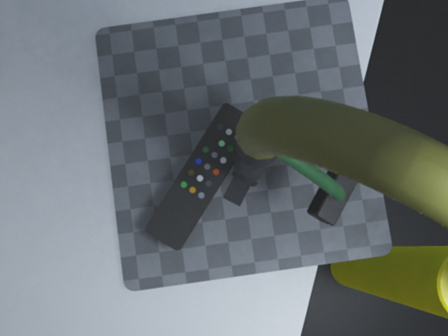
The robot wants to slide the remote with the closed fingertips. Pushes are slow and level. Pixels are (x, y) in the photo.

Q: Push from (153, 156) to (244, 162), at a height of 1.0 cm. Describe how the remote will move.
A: It slides, and turns clockwise by about 20° (seen from above).

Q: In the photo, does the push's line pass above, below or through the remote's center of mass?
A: Above it

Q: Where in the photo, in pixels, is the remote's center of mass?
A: (202, 176)

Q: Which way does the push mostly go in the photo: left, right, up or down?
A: right
